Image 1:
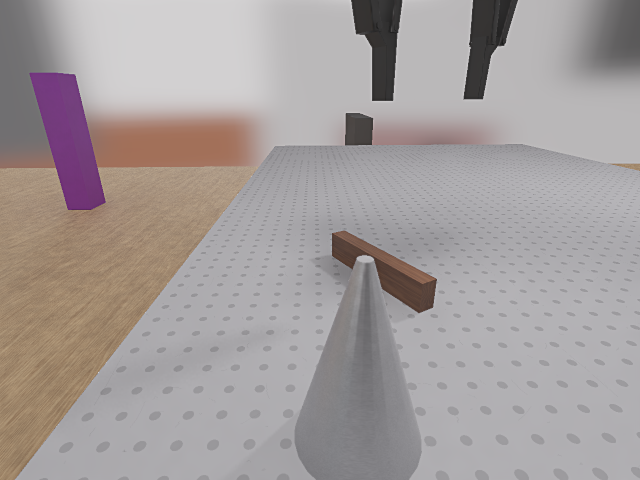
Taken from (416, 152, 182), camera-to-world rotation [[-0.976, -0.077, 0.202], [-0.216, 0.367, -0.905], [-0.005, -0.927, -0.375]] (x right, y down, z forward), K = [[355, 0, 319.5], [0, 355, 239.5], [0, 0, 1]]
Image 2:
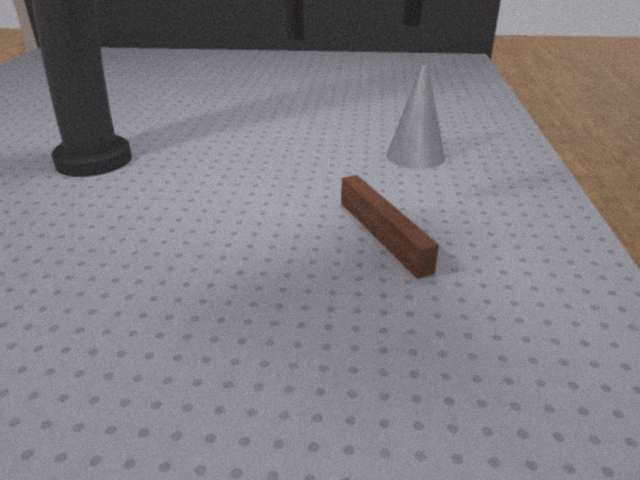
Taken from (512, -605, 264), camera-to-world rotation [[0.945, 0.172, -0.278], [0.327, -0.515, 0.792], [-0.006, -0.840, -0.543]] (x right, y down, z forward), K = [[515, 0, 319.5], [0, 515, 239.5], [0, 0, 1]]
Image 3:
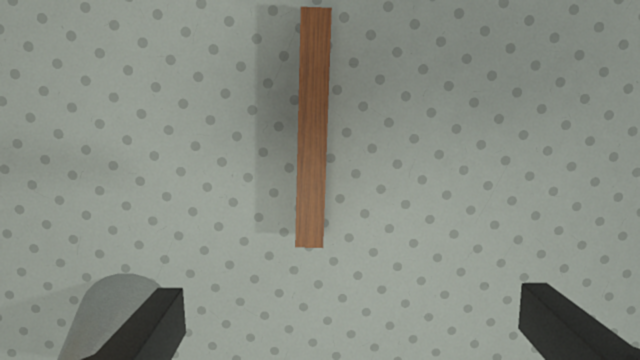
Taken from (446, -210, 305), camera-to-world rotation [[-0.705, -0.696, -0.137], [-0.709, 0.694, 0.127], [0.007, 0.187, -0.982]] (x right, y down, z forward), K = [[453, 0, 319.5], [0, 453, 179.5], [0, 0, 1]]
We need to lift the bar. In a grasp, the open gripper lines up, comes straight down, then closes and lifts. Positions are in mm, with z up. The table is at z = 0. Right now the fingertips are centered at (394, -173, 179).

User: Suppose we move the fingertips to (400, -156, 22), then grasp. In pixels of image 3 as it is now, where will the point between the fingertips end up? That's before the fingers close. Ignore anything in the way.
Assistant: (308, 206)

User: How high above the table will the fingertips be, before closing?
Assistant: 22 mm

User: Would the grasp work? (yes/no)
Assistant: yes

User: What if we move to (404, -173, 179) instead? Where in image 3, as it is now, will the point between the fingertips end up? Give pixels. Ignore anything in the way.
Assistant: (328, 285)
